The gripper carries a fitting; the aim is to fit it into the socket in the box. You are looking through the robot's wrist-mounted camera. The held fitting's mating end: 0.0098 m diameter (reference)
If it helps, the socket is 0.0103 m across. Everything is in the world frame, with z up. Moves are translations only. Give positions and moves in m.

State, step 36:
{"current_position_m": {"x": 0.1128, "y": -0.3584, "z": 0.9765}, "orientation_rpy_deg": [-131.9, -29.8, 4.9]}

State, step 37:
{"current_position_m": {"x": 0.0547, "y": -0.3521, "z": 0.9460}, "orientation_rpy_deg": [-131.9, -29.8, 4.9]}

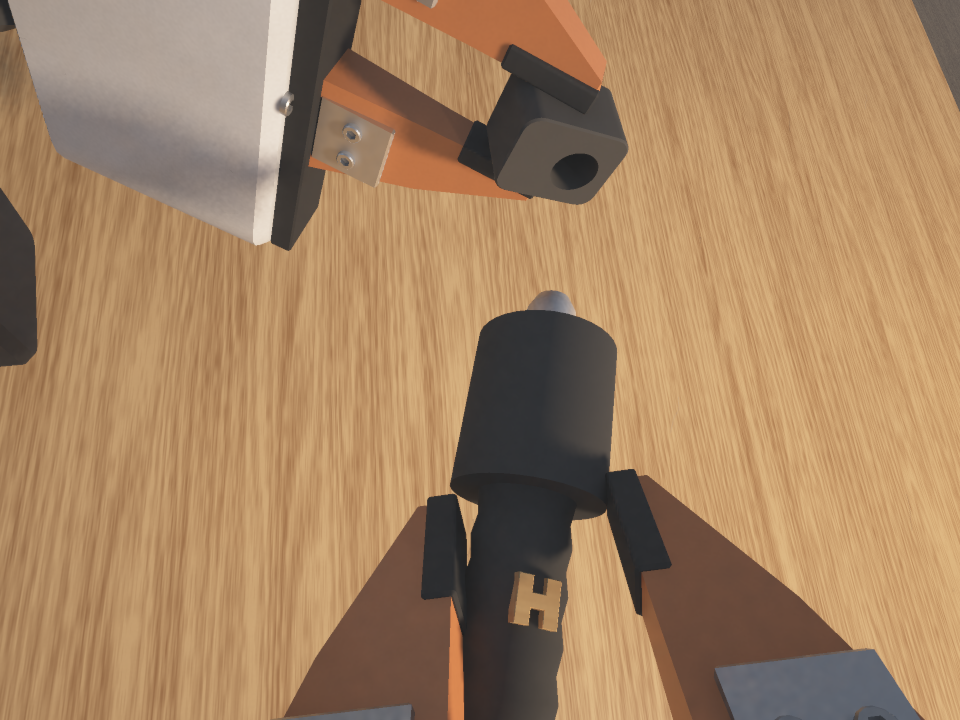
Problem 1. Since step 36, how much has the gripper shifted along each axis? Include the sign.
{"x": -0.0581, "y": 0.0063, "z": -0.0305}
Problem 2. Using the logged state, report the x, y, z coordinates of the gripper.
{"x": 0.0547, "y": -0.3521, "z": 0.9460}
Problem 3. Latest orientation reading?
[-131.9, -29.8, 4.9]
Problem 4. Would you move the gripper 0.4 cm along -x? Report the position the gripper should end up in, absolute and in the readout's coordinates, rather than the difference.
{"x": 0.0507, "y": -0.3521, "z": 0.9460}
